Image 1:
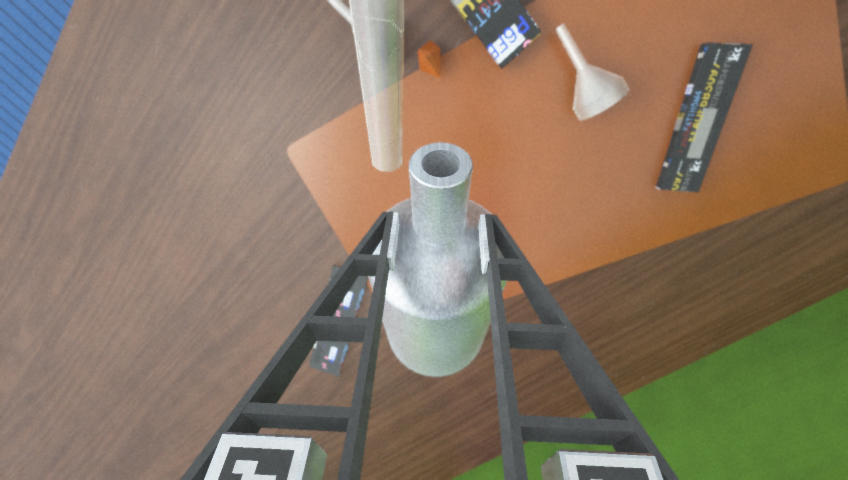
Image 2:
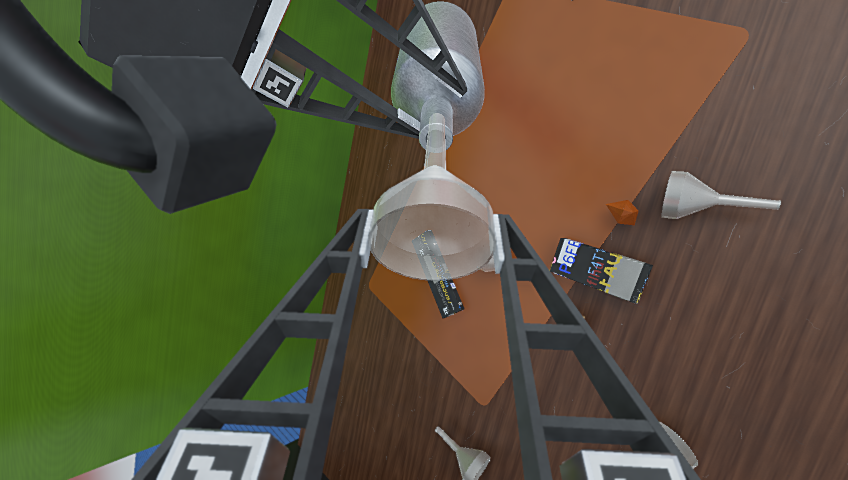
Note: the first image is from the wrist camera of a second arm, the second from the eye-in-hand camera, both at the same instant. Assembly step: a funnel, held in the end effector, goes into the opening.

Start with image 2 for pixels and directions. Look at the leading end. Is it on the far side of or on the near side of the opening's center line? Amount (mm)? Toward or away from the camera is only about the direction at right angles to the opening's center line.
Near side, 15 mm

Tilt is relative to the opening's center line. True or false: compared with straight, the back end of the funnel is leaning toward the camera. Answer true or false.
false

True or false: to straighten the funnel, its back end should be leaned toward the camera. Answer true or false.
true

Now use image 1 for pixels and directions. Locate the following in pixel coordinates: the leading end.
[387, 161]

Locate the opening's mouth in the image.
[440, 163]

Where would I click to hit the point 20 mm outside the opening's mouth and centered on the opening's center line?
[443, 90]

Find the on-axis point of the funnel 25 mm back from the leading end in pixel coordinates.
[379, 40]

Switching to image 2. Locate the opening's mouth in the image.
[435, 138]

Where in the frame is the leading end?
[437, 119]

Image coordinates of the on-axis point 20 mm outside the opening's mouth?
[434, 164]

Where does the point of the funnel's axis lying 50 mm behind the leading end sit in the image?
[433, 206]

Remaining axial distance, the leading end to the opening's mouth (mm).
9 mm

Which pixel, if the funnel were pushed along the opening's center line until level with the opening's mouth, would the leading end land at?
[437, 109]

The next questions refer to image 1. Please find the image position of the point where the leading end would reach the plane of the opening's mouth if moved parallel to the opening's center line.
[391, 189]
